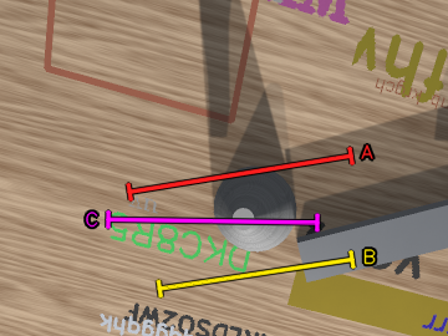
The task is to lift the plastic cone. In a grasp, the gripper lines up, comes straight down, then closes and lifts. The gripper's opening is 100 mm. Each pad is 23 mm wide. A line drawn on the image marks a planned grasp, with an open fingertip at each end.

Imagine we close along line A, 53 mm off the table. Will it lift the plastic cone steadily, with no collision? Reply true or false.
false
